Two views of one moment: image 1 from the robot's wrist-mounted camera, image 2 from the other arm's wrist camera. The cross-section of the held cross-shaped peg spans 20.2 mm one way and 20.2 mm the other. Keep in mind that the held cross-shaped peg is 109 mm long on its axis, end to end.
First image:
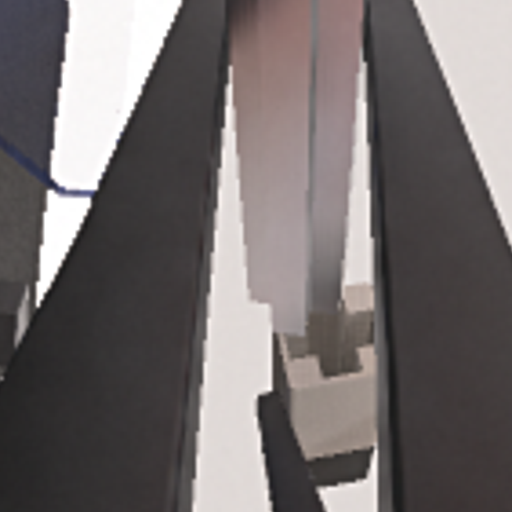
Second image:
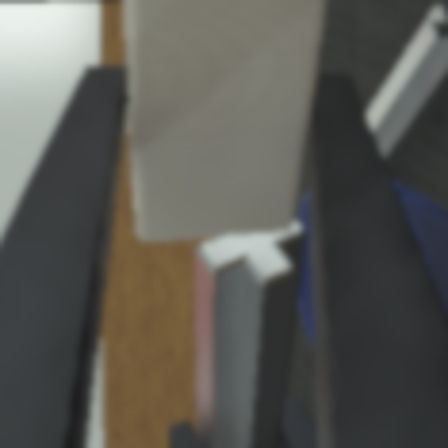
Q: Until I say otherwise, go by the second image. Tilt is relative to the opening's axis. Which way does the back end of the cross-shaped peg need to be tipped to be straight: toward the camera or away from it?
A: The back end needs to be tipped away from the camera.
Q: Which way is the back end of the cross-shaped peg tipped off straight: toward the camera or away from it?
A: The back end is tipped toward the camera.
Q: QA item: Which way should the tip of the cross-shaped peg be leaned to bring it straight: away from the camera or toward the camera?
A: The tip should be leaned 2° toward the camera.
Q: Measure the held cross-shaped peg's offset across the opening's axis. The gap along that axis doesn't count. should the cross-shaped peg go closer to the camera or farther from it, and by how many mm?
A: closer to the camera, 2.6 mm
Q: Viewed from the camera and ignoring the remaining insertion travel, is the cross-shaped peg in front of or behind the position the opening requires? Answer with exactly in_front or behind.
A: behind
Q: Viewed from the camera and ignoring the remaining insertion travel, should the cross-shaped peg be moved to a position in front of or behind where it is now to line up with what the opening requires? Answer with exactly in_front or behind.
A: in_front
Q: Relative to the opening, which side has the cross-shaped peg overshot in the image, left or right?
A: Right
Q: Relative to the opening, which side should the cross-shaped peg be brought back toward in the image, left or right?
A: Left
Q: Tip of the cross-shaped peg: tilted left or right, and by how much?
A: Left by 2°
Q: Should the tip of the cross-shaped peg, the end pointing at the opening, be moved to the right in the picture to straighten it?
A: Yes
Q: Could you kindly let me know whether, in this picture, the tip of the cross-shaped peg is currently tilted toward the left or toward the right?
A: The tip is tilted toward the left.
